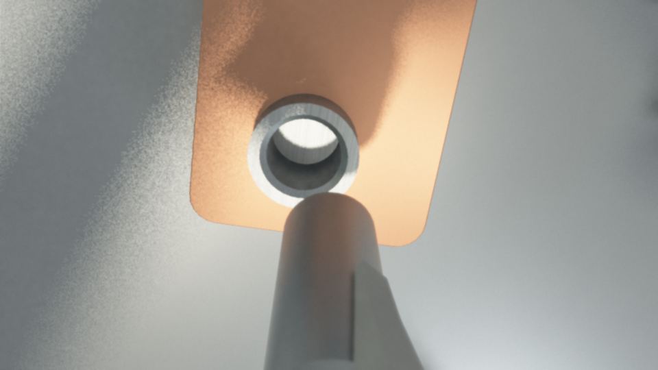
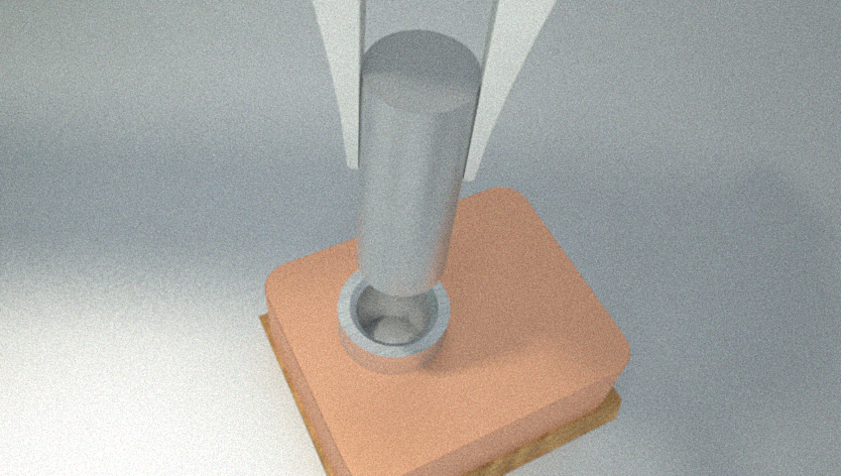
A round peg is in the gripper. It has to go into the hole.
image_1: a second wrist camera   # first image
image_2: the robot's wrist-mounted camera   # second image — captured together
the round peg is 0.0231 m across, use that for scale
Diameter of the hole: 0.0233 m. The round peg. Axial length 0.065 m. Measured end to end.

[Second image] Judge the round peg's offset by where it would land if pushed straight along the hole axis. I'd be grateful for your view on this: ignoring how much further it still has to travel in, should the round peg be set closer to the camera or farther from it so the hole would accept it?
farther
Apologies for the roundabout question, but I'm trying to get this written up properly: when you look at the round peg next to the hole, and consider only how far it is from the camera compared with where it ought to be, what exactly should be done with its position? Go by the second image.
Move it farther from the camera
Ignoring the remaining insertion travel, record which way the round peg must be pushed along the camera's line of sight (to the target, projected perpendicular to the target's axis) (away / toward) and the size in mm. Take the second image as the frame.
Away, 10 mm
